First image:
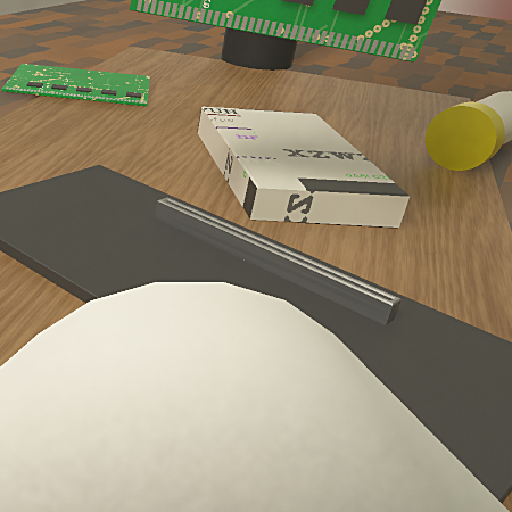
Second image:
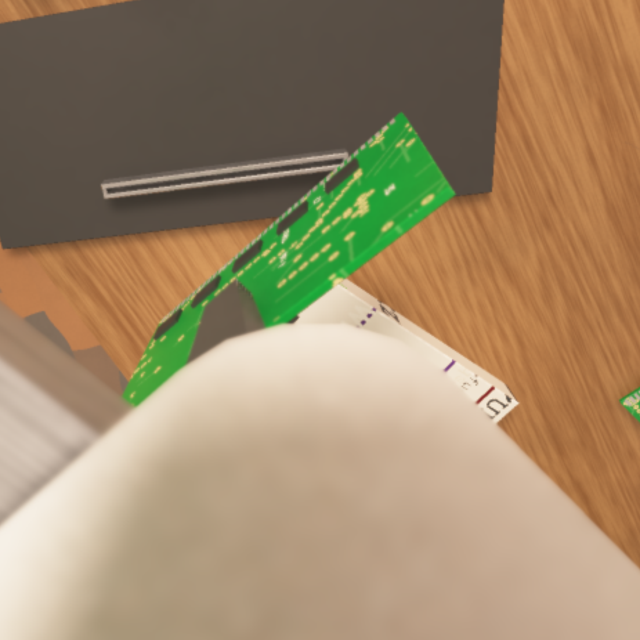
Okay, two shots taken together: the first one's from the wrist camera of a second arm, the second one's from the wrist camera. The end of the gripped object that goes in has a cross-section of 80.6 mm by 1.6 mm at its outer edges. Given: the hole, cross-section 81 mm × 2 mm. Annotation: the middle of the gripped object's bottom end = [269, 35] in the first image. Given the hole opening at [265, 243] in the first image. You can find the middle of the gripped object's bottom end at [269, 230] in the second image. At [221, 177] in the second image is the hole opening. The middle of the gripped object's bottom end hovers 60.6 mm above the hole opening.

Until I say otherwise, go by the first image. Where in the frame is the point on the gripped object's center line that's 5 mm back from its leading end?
[274, 17]

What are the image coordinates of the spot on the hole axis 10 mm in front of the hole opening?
[272, 214]

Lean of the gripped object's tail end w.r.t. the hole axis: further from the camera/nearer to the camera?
Nearer

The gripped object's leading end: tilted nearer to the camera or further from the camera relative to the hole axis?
Further

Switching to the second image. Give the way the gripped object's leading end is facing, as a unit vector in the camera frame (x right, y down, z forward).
[0.20, -0.45, 0.87]

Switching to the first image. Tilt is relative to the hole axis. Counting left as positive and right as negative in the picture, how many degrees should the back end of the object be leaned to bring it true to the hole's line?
5°

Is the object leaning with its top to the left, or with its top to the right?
Top to the right

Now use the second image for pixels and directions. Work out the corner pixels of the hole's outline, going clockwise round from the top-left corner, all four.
[110, 188], [338, 159], [338, 165], [111, 194]

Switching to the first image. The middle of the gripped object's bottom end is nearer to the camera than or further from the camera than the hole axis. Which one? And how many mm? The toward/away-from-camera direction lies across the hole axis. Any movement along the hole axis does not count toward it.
Further, 6.8 mm

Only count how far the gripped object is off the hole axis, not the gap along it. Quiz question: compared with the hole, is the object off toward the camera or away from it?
Away from it

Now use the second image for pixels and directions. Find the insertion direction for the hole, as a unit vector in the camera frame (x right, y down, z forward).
[0.09, -0.45, 0.89]

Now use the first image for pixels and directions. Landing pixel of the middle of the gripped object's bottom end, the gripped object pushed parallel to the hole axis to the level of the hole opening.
[228, 227]

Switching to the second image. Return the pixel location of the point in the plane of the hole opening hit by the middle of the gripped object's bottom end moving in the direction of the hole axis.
[263, 171]

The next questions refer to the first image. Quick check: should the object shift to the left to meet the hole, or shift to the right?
It should shift to the right.

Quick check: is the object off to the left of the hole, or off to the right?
It's off to the left.

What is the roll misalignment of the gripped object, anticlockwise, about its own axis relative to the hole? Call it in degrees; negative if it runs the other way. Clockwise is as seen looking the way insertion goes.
37

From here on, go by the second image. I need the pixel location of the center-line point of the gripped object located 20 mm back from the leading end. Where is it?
[262, 259]

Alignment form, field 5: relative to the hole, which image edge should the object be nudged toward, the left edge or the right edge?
Left edge

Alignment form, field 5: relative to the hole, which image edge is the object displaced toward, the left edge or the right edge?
Right edge

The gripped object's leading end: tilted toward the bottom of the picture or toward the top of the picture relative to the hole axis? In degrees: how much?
0 degrees
